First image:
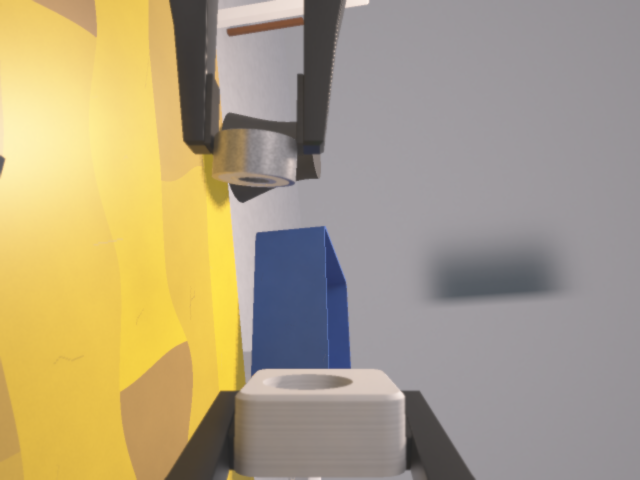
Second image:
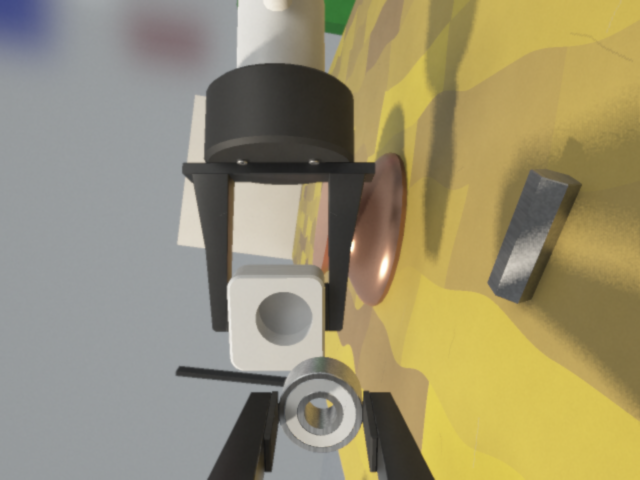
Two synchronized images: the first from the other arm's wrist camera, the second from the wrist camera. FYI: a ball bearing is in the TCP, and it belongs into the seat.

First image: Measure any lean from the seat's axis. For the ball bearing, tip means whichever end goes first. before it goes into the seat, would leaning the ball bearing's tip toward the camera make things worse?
no

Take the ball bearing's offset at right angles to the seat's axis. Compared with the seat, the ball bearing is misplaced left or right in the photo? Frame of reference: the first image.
Left

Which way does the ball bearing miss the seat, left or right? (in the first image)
left

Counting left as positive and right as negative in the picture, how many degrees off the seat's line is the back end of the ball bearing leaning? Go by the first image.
-3°

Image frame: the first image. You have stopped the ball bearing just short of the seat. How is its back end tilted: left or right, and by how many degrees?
Right, 3°

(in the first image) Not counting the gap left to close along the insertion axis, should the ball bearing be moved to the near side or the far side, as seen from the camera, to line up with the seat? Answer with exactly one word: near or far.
near
